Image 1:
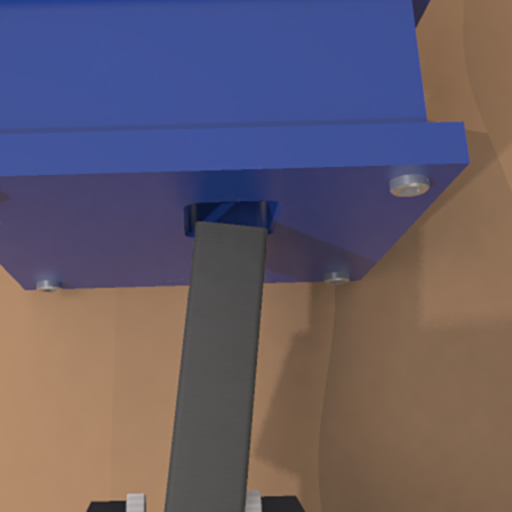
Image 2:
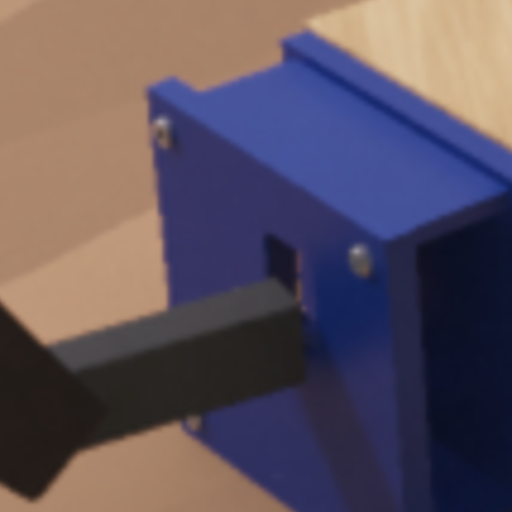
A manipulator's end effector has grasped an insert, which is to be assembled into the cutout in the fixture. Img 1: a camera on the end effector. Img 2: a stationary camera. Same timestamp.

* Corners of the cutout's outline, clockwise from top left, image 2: (264, 231), (309, 261), (317, 354), (272, 324)
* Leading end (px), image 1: (229, 238)

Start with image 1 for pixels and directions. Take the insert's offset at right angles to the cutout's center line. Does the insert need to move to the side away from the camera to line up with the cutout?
No

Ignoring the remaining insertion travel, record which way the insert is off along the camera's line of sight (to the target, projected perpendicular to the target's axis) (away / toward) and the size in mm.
Away, 6.1 mm
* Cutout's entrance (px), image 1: (231, 220)
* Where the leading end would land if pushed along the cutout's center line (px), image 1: (229, 232)
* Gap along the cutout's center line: 0.9 mm
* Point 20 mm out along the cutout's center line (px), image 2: (175, 339)

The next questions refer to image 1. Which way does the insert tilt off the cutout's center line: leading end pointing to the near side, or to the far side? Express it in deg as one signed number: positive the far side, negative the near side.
1

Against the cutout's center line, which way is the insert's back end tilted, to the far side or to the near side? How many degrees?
Near side, 1°
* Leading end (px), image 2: (289, 330)

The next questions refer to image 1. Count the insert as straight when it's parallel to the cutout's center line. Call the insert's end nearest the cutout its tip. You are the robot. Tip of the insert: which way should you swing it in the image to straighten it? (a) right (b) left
b

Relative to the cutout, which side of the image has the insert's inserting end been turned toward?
Right
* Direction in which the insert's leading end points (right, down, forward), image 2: [0.82, -0.27, 0.50]
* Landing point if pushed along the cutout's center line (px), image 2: (294, 328)
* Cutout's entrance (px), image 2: (291, 293)

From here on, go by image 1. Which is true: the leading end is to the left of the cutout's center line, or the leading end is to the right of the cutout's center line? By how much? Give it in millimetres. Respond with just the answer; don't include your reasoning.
Left, 0.3 mm
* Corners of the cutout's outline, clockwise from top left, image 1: (187, 204), (280, 201), (268, 235), (188, 237)

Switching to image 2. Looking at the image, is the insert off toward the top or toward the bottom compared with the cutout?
It's off toward the bottom of the image.
